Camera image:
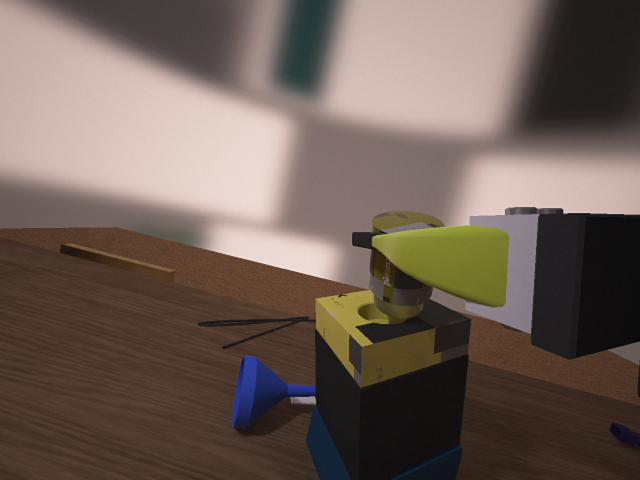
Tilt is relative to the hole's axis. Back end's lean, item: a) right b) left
a
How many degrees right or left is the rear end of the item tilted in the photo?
2° right.
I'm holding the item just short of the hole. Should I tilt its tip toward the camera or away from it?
Toward the camera.
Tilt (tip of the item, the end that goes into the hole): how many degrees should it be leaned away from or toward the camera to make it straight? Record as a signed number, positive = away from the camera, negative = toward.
-16°
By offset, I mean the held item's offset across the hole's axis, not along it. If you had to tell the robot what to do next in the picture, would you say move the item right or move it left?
I'd say move it left.
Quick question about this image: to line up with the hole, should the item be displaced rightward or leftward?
It should be displaced leftward.
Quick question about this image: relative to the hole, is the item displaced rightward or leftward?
It's displaced rightward.
